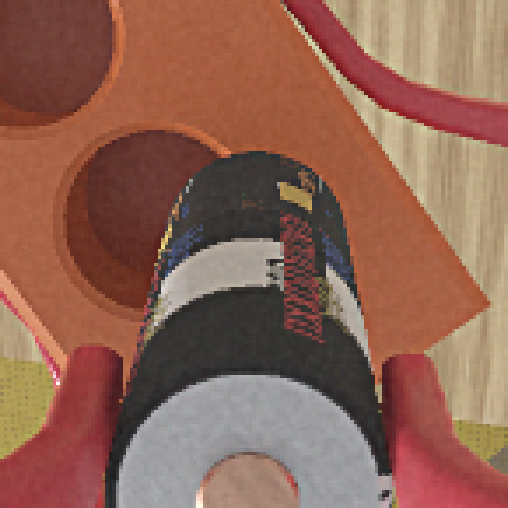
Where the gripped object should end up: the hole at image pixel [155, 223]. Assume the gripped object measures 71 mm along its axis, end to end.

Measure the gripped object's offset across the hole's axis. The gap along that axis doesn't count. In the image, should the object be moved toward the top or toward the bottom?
Top

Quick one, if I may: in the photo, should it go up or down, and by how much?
Up, 1 mm

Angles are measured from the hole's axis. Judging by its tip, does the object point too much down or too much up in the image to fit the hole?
up

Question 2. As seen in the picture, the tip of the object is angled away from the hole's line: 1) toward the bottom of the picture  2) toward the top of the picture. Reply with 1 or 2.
2

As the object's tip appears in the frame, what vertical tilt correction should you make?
Tip tilted down

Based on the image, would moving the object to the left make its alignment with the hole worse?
No
